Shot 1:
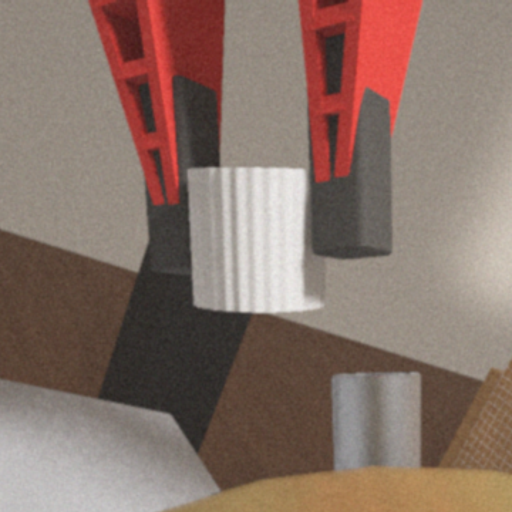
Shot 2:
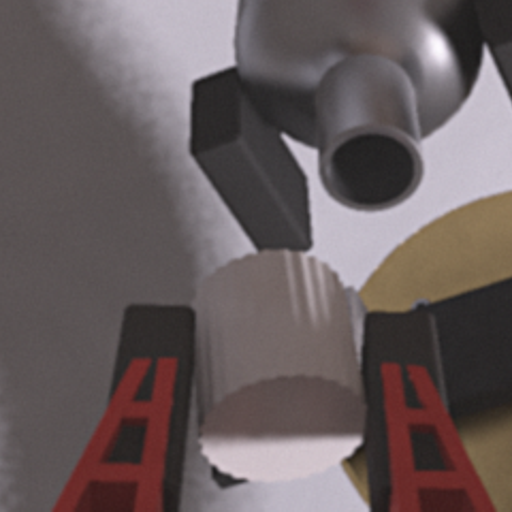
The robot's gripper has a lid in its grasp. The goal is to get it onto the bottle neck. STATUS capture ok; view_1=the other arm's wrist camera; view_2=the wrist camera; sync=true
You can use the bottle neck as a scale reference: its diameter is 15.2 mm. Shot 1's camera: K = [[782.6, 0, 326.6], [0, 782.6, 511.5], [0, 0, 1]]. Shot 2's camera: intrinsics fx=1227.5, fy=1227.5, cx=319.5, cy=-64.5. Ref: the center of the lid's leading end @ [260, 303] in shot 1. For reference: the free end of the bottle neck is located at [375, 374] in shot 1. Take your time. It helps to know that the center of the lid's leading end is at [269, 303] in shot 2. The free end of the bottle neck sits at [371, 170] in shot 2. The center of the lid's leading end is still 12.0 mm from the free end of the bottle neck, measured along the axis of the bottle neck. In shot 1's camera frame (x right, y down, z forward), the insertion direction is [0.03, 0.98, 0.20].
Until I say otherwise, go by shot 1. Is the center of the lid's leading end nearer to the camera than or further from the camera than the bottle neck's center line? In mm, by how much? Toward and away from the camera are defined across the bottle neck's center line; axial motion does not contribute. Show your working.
Shot 1: leading end at [260, 303], bottle neck at [375, 374]
Shot 2: leading end at [269, 303], bottle neck at [371, 170]
Let g be the gap along the axis, d the offset away from shot 1's camera, and s the offset to the right in shot 1
s ≈ -19.0 mm
In shot 1 it looks 11.8 mm out along the axis: 1.0 g + 0.03 d = 11.8
In shot 2 it looks 16.7 mm out along the axis: 0.59 g - 0.75 d - 0.29 s = 16.7
Solving: g = 12.0 mm, d = -5.5 mm
Final answer: 5.5 mm nearer

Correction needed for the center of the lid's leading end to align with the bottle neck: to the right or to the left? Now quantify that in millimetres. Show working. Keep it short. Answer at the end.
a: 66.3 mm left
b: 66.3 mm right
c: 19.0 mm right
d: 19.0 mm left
Leading end at [260, 303], bottle neck at [375, 374]
Gap along the axis ≈ 12.0 mm
Pushed straight on, it lands at [263, 378]
Its miss has a component of 112.2 px to the left
Scale that way ≈ 5.91 px/mm
Offset = 112.2 / 5.91 = 19.0 mm
Final answer: c

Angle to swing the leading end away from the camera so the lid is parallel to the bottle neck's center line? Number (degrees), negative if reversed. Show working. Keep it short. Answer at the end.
Leading end at [260, 303]
10 mm back along its center line: [258, 238]
If it were straight, that would be at [257, 239]
The difference has a component of 1.7 px nearer to the camera
At about 1.01 px/mm, that's 1.7 / 1.01 = 1.7 mm
Its tail end leans asin(1.7 / 10) = 10° that way, so its leading end points further from the camera
Final answer: -10

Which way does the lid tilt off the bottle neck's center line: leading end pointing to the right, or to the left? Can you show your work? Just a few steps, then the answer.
Leading end at [260, 303]
10 mm back along its center line: [258, 238]
If it were straight, that would be at [257, 239]
The difference has a component of 2.6 px to the right
At about 6.28 px/mm, that's 2.6 / 6.28 = 0.4 mm
Its tail end leans asin(0.4 / 10) = 2° that way, so its leading end points to the left
Final answer: left
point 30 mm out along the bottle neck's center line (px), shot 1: [372, 189]
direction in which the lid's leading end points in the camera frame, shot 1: [-0.01, 0.93, 0.36]
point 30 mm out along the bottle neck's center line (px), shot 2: [385, 319]
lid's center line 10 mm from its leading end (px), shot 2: [276, 364]
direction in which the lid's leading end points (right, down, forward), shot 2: [-0.13, -0.54, 0.83]
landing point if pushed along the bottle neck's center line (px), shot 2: [270, 246]

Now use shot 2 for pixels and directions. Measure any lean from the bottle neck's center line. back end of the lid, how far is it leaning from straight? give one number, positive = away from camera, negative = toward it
+8°

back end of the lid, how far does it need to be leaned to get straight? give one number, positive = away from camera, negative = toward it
-8°
